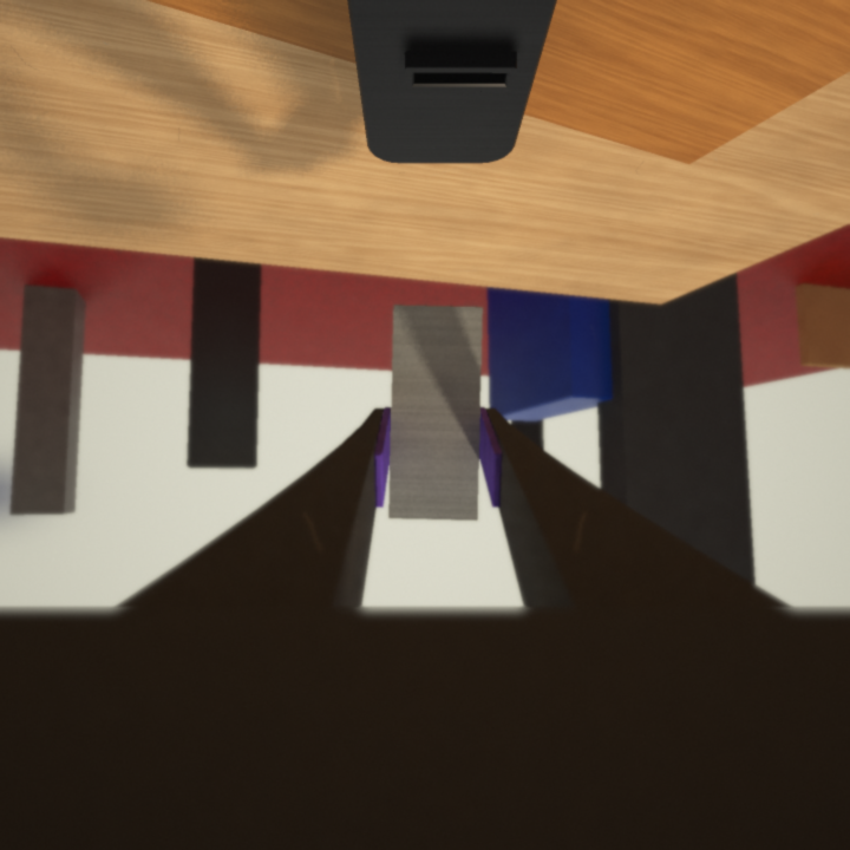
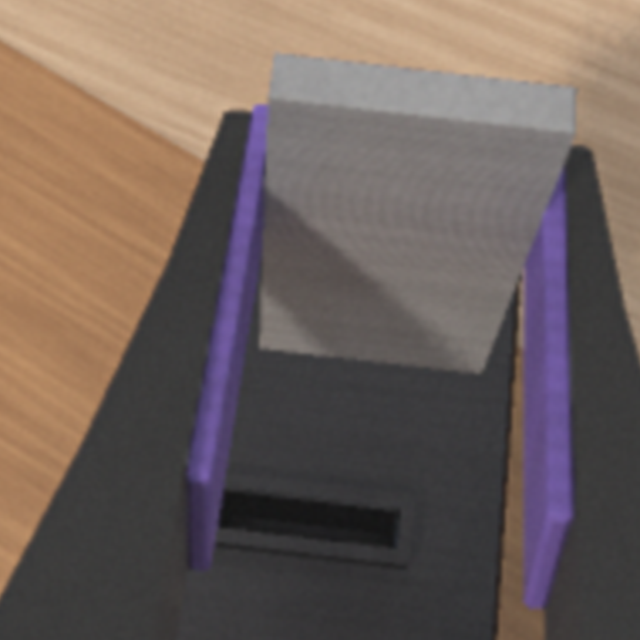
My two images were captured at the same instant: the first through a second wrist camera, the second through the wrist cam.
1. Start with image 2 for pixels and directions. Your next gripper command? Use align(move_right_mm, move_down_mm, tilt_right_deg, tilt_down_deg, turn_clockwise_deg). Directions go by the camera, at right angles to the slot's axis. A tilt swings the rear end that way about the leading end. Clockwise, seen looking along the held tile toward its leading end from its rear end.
align(-6.4, 8.4, -2, 5, 1)
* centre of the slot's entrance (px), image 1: [460, 79]
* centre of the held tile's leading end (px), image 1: [437, 307]
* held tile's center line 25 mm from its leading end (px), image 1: [435, 408]
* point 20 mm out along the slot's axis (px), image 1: [461, 158]
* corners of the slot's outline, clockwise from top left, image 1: [413, 74], [507, 74], [504, 85], [413, 85]
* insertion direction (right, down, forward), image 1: [-0.01, -0.99, 0.11]
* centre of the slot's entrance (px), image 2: [307, 517]
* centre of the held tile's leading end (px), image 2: [372, 343]
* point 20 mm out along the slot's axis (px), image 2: [306, 489]
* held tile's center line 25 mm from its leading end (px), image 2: [392, 243]
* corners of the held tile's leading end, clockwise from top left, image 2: [264, 313], [483, 338], [481, 374], [259, 349]
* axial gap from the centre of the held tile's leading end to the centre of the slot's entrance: 53.5 mm
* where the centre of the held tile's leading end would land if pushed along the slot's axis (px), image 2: [358, 449]
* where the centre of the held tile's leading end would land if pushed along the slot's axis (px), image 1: [436, 103]
